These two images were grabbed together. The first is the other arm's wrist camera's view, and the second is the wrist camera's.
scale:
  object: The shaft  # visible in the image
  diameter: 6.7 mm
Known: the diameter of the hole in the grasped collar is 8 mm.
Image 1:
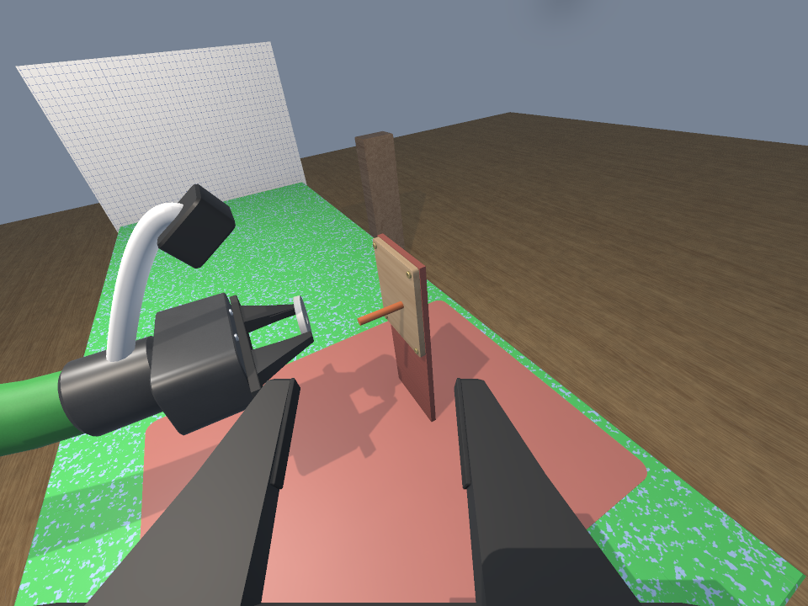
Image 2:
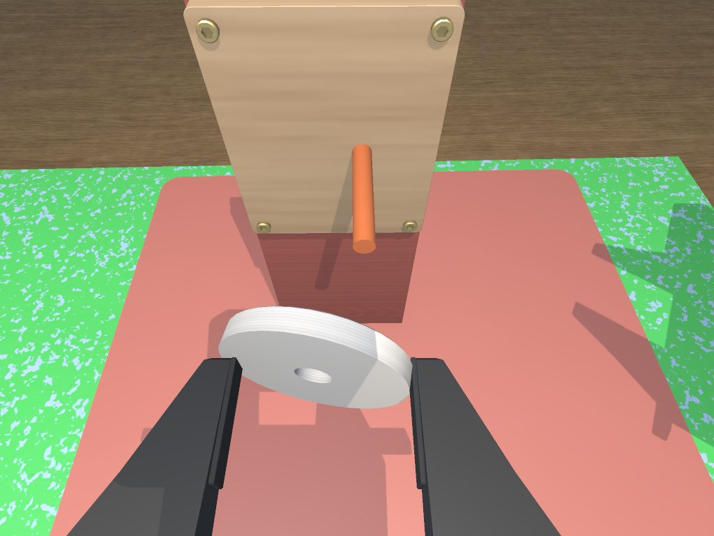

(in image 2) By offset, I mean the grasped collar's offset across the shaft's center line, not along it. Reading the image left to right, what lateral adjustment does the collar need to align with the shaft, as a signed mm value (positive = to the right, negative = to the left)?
+10.8 mm
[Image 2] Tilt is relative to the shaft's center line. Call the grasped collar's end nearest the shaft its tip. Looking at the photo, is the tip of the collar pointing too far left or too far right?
It's pointing too far right.
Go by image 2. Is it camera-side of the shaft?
Yes.
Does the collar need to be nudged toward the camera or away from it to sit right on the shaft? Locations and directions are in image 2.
Away from it
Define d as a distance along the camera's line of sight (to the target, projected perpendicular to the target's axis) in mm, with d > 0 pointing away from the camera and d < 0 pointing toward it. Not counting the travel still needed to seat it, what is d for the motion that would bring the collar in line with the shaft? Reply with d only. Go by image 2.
13.7
